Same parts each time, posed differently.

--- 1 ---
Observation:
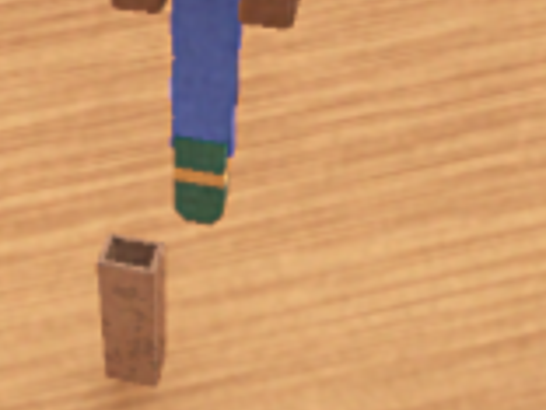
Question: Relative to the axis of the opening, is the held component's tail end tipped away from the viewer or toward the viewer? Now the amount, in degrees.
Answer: 0°

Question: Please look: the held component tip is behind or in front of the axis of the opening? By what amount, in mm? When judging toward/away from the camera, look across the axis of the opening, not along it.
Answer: In front, 2.9 mm

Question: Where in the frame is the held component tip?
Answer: (200, 218)

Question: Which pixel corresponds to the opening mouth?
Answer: (130, 252)

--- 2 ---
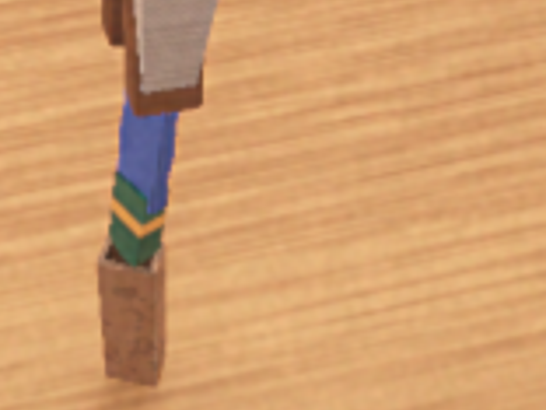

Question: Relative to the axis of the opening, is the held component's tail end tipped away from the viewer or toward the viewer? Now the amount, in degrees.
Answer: Toward, 1°

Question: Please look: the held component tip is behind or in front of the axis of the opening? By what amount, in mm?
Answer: In front, 1.4 mm

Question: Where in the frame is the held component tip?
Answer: (132, 256)

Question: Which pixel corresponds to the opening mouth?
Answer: (130, 252)

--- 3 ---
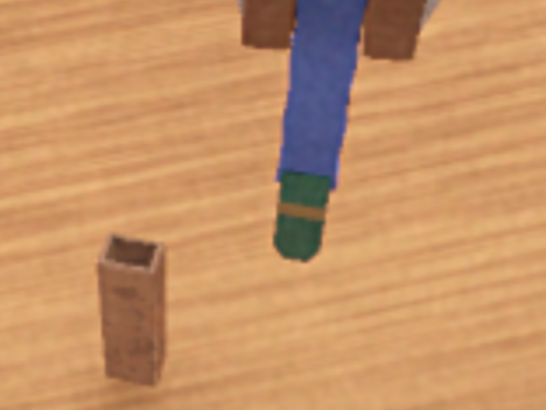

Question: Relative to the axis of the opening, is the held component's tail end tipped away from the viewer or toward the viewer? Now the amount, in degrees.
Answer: Away, 8°

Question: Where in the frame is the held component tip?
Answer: (295, 255)

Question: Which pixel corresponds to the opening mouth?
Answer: (130, 252)
